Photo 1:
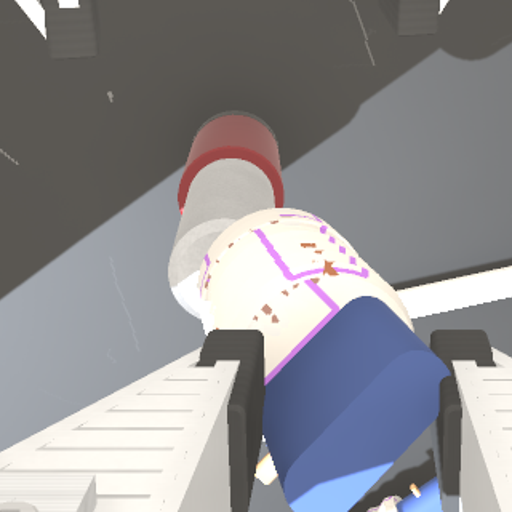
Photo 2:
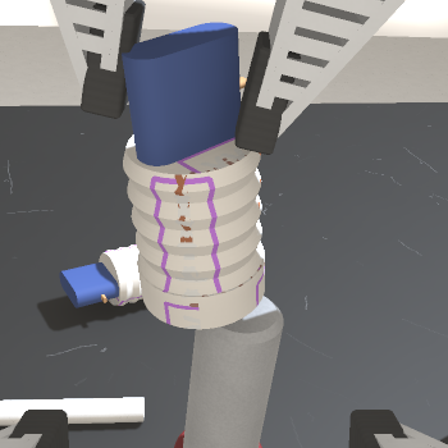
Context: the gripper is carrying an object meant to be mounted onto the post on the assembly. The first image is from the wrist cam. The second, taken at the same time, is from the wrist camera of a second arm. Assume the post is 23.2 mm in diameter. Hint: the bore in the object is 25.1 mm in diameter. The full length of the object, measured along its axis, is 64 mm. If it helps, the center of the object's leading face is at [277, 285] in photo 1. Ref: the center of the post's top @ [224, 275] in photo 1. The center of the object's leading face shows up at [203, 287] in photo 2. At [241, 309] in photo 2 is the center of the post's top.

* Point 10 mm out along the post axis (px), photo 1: [222, 294]
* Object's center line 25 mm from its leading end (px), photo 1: [303, 328]
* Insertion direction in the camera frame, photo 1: [-0.13, -0.20, 0.97]
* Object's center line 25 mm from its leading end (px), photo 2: [196, 206]
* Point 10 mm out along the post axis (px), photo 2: [246, 279]
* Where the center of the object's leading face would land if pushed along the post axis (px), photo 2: [201, 304]
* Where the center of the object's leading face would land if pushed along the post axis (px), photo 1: [276, 275]
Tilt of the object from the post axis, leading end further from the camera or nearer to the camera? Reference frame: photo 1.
Further
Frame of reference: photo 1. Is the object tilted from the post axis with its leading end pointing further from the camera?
Yes
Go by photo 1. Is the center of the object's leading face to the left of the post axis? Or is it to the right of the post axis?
Right
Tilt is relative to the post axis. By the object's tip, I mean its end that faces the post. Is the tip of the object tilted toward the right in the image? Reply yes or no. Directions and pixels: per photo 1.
no
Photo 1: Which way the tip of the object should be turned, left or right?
It should be turned to the right.
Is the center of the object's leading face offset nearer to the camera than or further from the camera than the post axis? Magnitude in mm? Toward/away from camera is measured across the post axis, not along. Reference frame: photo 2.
0.1 mm further
